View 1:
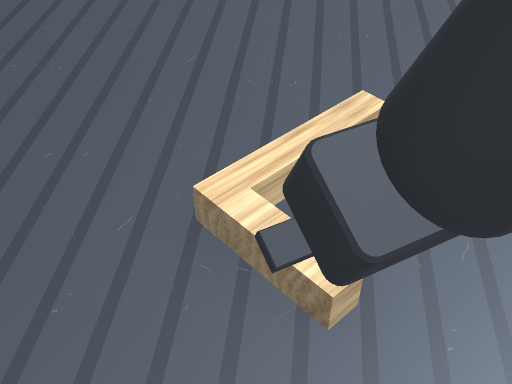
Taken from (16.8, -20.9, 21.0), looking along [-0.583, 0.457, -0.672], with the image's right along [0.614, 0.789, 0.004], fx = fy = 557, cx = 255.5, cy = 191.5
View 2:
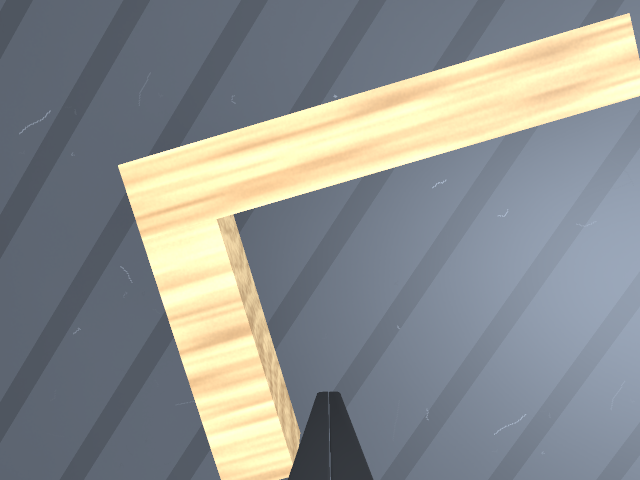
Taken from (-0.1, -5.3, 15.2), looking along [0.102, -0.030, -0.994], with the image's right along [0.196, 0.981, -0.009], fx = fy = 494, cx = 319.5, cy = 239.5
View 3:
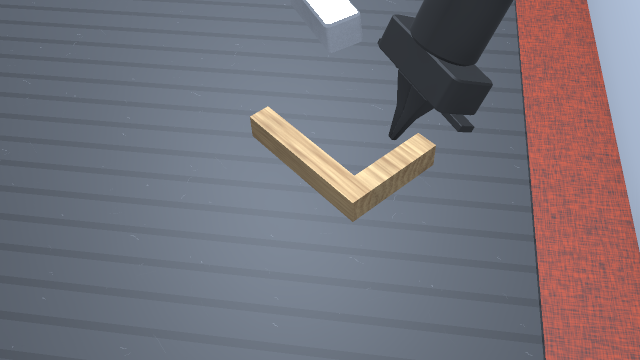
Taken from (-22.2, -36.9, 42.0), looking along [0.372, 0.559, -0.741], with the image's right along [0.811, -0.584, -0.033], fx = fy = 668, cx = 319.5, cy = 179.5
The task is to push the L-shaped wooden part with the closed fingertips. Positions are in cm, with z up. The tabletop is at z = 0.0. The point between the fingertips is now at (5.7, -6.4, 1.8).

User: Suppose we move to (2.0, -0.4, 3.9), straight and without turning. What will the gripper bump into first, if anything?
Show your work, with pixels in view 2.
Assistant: Path of the gripper's tip: (328, 396) to (554, 236)
Height above the table: 1.8 cm to 3.9 cm
Nothing is in the way.
Answer: Nothing

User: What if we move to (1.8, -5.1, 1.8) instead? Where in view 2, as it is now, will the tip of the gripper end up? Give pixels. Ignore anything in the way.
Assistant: (347, 256)

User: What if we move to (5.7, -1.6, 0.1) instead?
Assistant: (477, 345)
